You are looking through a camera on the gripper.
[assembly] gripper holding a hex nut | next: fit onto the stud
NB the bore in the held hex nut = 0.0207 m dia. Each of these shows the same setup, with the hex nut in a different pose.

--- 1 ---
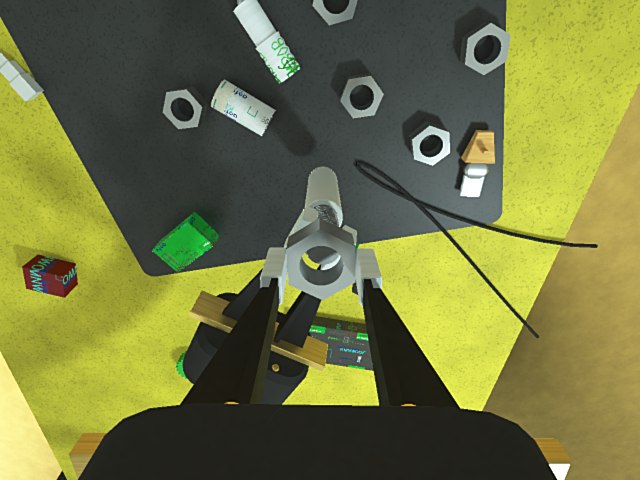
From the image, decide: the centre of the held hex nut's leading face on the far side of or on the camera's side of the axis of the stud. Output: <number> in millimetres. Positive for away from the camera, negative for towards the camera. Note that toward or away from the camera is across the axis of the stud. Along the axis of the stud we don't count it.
-1.4
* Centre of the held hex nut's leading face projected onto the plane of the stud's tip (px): (321, 246)

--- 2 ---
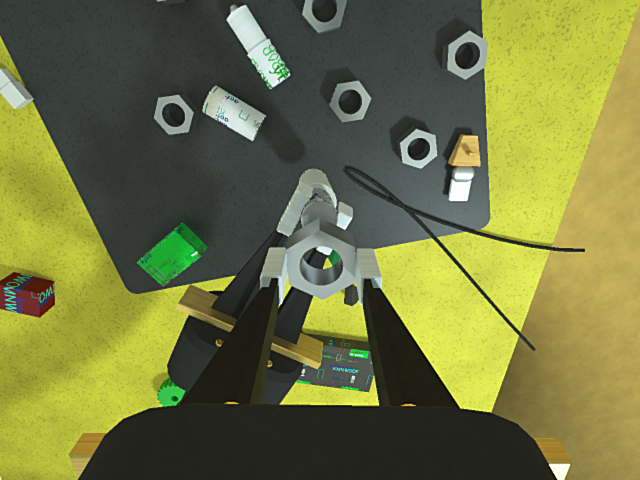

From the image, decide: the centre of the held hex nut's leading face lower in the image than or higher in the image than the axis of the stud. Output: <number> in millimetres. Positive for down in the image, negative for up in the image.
15.0
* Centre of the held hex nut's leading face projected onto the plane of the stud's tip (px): (320, 247)

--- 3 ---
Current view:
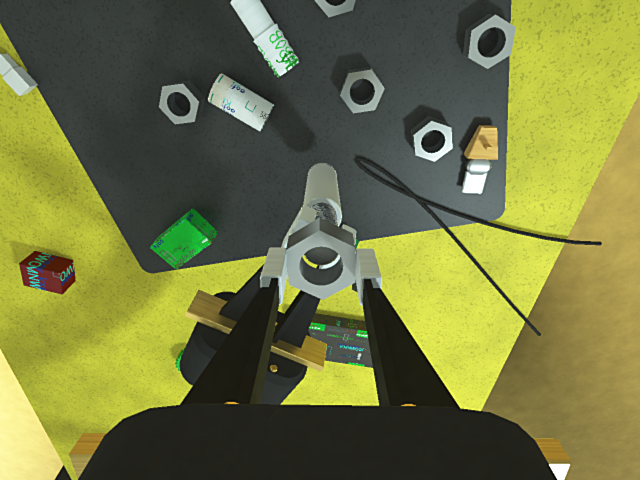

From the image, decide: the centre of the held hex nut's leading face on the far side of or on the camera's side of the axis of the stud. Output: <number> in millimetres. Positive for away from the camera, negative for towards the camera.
0.0
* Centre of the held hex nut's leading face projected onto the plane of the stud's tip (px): (321, 249)

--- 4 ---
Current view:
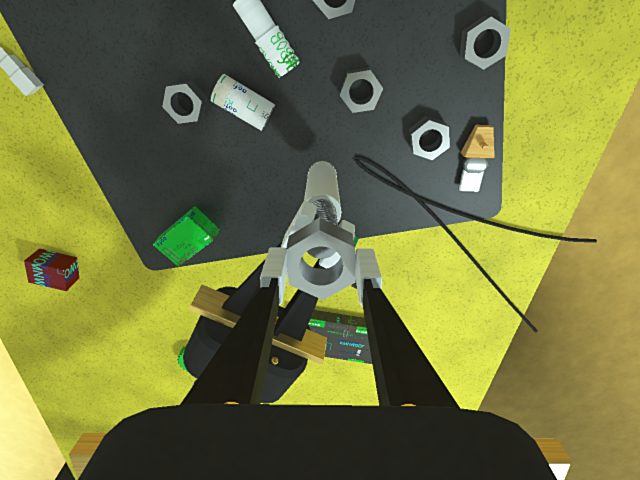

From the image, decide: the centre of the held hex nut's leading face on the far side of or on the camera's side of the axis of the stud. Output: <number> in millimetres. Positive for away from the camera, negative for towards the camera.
0.0
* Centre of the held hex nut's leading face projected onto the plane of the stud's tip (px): (321, 243)

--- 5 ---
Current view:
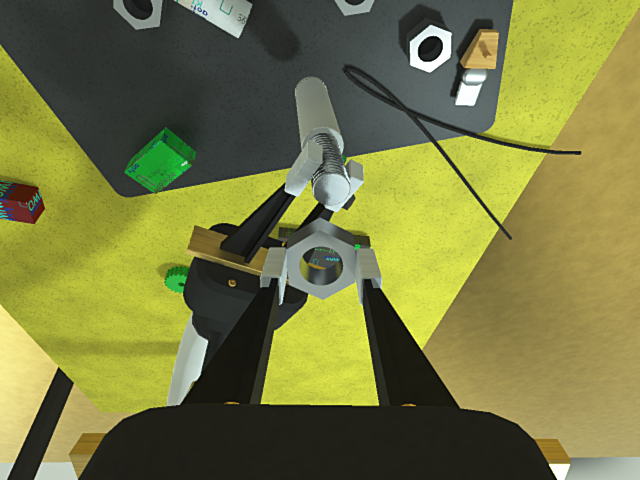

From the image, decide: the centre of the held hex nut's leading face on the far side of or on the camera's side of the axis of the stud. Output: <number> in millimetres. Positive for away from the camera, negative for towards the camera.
25.0
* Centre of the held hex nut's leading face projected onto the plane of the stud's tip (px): (318, 232)

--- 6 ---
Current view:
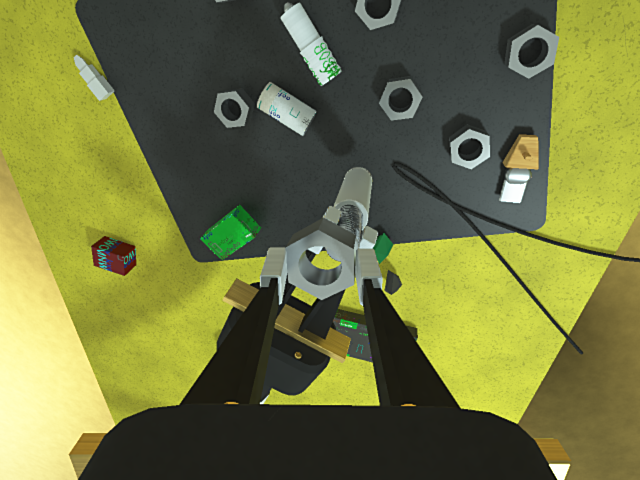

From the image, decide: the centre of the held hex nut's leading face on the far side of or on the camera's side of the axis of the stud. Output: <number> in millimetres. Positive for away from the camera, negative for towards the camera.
-4.4
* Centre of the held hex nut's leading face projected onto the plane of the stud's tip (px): (330, 236)

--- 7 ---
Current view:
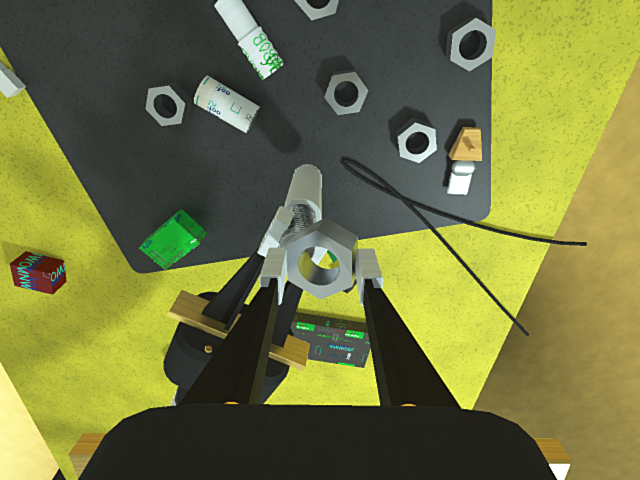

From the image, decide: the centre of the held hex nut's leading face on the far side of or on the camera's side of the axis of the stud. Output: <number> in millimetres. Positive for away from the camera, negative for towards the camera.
-2.7
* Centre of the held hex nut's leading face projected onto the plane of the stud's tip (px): (327, 247)

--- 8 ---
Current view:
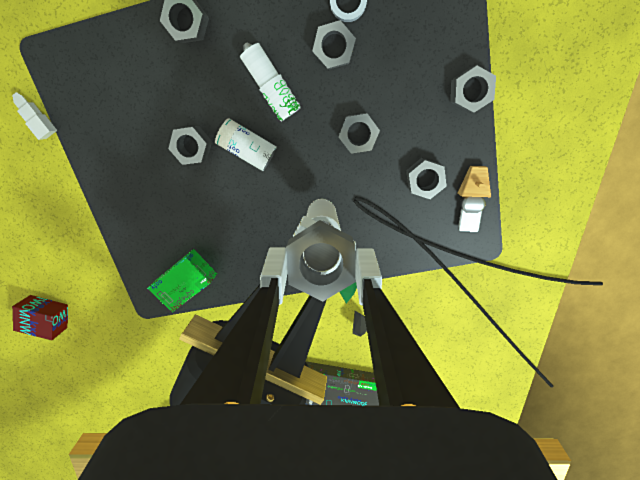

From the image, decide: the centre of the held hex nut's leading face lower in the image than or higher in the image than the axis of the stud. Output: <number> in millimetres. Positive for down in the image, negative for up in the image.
0.0
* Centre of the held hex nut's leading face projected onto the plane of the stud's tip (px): (321, 254)
